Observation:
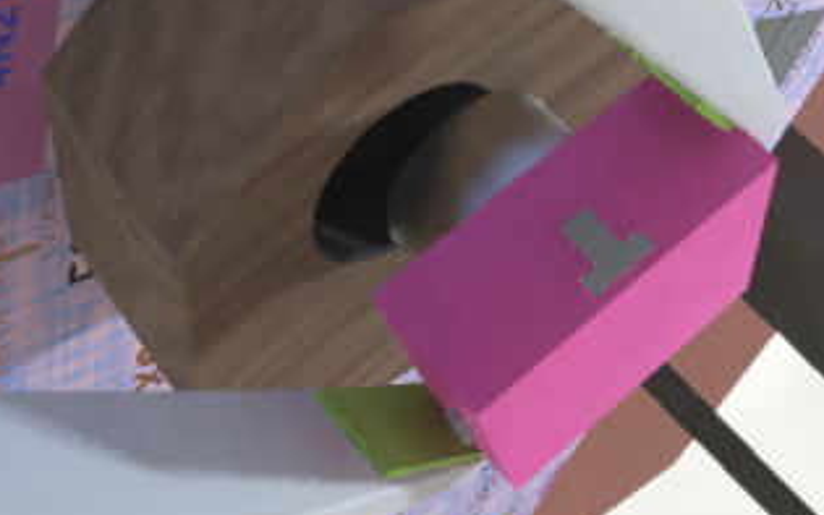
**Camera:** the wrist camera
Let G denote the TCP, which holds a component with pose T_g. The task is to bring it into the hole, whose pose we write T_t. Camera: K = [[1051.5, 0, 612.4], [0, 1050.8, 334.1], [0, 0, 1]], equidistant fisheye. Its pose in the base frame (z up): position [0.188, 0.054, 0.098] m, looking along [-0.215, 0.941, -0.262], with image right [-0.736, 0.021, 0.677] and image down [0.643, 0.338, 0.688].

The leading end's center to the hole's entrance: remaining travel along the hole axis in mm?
2.6 mm

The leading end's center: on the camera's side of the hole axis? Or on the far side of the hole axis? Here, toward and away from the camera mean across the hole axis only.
Far side

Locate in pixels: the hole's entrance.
(408, 176)

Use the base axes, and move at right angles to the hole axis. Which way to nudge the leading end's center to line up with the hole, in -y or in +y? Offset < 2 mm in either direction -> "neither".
-y

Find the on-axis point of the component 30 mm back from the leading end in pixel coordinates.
(593, 299)

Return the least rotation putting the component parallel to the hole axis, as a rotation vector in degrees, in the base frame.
[0, 0, 0]

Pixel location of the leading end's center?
(463, 167)

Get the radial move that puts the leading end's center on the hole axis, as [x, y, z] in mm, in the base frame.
[7.9, -3.9, 0.0]

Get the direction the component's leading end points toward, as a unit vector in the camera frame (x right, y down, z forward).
[-0.67, -0.69, 0.27]

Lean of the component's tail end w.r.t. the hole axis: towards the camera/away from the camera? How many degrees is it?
0°

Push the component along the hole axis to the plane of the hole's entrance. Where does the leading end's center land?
(452, 156)
